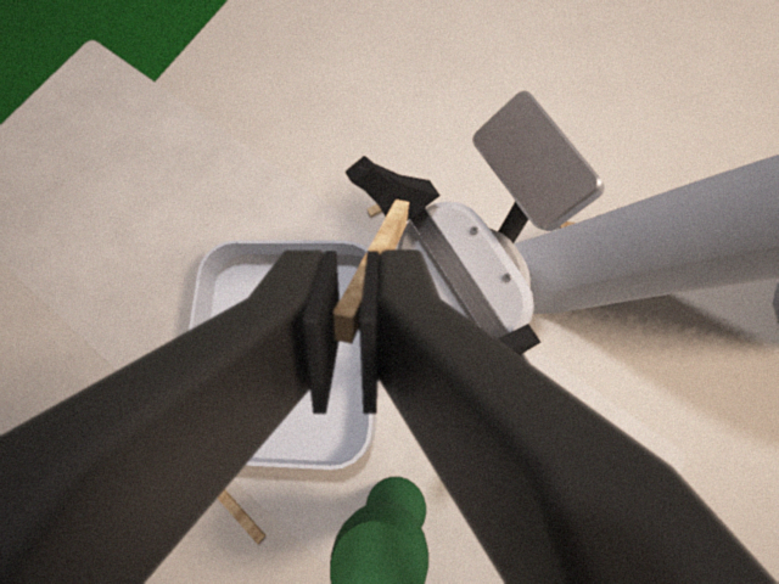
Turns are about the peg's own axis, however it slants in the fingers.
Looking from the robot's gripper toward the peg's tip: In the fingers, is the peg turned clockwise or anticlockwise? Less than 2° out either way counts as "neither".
clockwise
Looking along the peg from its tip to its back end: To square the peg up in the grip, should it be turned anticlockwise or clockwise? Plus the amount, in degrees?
clockwise, 5°
